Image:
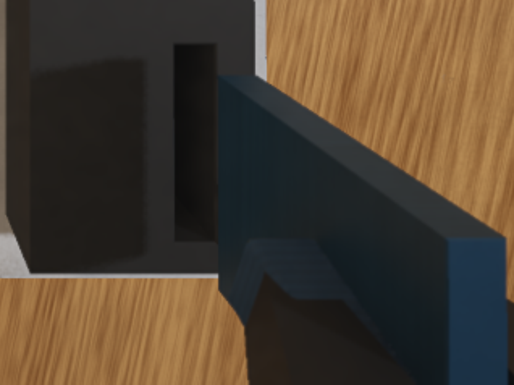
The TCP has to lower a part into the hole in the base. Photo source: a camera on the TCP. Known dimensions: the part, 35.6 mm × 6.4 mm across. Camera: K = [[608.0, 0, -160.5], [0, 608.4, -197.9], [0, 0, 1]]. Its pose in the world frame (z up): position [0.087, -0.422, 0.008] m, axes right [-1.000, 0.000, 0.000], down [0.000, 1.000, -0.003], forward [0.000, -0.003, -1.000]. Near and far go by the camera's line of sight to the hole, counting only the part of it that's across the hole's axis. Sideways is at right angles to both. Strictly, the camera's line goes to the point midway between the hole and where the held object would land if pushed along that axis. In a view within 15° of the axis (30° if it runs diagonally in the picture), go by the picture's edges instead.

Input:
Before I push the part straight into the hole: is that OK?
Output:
Yes. It's lined up and straight, so push it straight in.
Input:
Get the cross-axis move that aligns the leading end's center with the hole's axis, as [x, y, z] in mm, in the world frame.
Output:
[-0.1, 0.4, 0.0]
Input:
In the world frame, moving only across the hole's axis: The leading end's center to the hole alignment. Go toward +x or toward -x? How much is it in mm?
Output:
0.1 mm -x
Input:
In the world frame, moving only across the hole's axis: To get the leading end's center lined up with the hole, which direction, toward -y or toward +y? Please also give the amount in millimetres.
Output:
0.4 mm +y
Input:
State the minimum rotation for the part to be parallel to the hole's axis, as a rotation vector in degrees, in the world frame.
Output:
[0, 0, 0]
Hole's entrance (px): (195, 144)
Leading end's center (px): (236, 181)
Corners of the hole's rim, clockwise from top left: (175, 45), (215, 45), (215, 243), (175, 243)
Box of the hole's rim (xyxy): [175, 45, 215, 243]
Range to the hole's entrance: 14.5 cm
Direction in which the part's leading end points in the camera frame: [0.00, 0.00, 1.00]
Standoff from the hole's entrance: 11.8 mm
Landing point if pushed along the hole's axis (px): (194, 142)
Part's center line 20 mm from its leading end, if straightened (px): (334, 274)
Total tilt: 0°
